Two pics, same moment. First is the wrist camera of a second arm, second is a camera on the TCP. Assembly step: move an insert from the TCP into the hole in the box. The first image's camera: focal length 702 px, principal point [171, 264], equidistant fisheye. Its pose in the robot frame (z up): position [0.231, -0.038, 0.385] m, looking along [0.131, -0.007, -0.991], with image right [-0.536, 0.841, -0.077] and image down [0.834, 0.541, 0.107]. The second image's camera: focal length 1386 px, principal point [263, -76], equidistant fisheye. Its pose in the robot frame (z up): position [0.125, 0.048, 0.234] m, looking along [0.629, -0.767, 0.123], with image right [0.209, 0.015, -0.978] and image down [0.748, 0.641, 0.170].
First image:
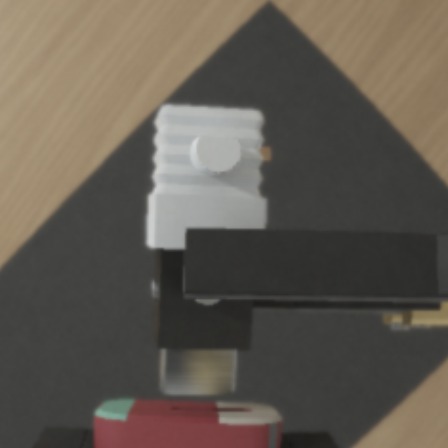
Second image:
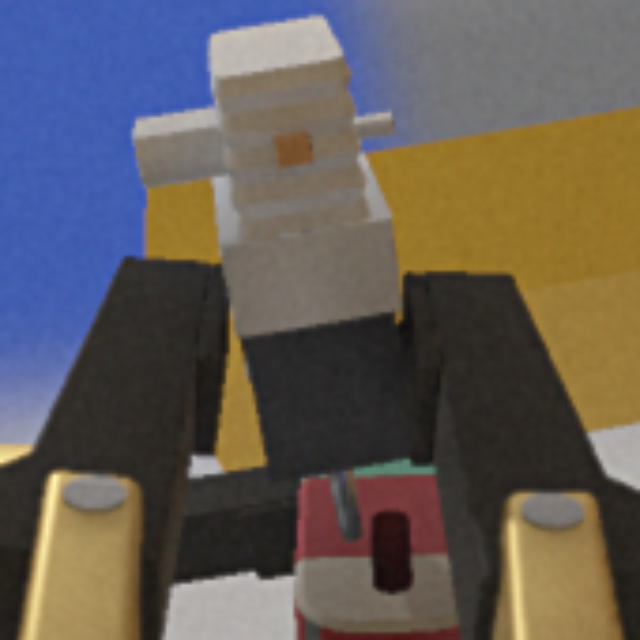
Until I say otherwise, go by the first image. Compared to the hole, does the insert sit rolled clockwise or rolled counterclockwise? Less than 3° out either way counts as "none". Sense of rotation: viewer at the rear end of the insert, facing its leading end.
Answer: counterclockwise

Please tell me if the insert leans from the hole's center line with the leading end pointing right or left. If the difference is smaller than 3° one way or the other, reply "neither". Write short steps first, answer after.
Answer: Leading end at [197, 393]
50 mm back along its center line: [207, 132]
If it were straight, that would be at [204, 137]
The difference has a component of 3.5 px right
At about 5.18 px/mm, that's 3.5 / 5.18 = 0.7 mm
Its rear end leans asin(0.7 / 50) = 1° that way, so its leading end points left
Final answer: neither

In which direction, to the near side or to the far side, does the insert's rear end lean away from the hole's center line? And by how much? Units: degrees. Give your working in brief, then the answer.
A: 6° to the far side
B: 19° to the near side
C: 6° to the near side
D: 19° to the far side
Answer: Leading end at [197, 393]
50 mm back along its center line: [207, 132]
If it were straight, that would be at [204, 137]
The difference has a component of 6.5 px to the near side
At about 1.16 px/mm, that's 6.5 / 1.16 = 5.6 mm
Its rear end leans asin(5.6 / 50) = 6° that way, so its leading end points to the far side
Final answer: C

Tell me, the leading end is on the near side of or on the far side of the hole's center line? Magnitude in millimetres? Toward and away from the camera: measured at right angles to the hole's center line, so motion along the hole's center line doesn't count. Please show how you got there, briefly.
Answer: The first image: leading end at [197, 393], hole at [211, 409]
The second image: leading end at [345, 507], hole at [391, 550]
Let g be the gap along the axis, d the offset away from the first image's camera, and s the offset to the right in the first image
s ≈ -2.9 mm
In the first image it looks 3.1 mm out along the axis: 0.99 g + 0.16 d = 3.1
In the second image it looks -5.1 mm across the axis (right is positive): 1.0 d + 0.01 s = -5.1
Solving: g = 4.0 mm, d = -5.1 mm
Final answer: near side, 5.1 mm

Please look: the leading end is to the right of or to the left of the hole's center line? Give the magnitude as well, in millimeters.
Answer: left, 2.9 mm

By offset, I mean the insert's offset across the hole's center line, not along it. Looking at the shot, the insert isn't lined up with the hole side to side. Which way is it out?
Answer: Left

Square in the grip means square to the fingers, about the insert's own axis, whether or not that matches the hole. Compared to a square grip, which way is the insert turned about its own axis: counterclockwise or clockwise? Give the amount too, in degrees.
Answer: counterclockwise, 6°
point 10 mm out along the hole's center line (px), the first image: [213, 360]
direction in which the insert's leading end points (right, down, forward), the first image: [-0.04, 1.00, 0.07]
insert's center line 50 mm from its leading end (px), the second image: [278, 83]
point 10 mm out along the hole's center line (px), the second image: [391, 475]
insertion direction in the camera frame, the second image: [0.04, 0.99, 0.15]
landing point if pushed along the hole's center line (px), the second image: [346, 536]
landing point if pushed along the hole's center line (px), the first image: [196, 413]

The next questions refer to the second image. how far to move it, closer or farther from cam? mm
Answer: closer, 3.0 mm
